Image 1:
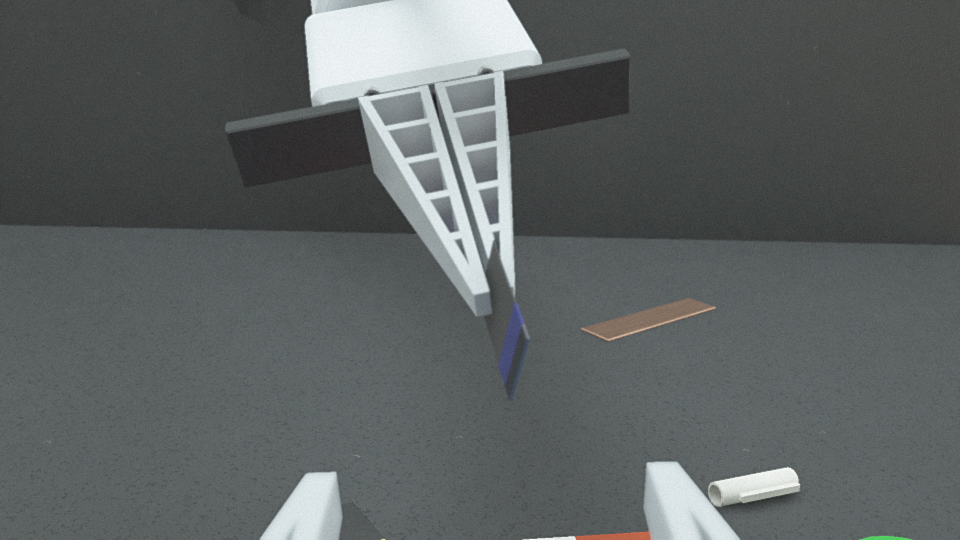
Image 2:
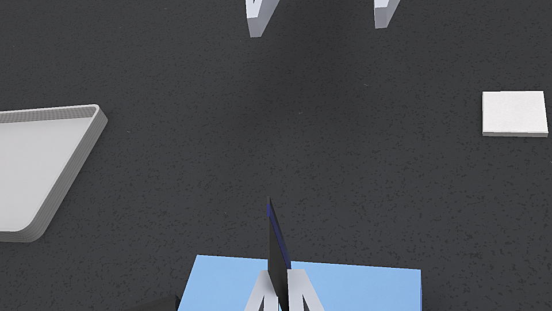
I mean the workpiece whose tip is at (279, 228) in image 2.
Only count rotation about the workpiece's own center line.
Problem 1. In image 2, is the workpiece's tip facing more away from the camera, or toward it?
away

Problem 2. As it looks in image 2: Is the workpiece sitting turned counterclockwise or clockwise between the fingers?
counterclockwise

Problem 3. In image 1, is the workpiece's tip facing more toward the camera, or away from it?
toward

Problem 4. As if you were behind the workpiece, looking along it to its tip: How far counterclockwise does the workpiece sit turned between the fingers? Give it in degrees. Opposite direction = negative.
14
